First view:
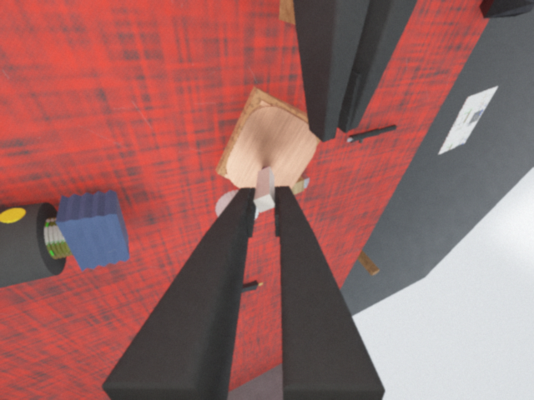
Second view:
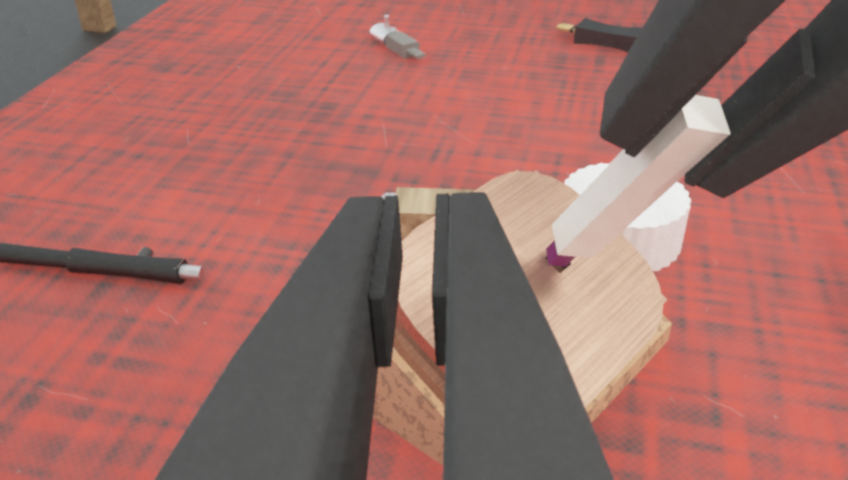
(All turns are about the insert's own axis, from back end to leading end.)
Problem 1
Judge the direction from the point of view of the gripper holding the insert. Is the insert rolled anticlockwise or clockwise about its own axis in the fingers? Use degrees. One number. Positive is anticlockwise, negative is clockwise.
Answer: 21
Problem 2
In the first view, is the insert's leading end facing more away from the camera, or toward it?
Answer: away
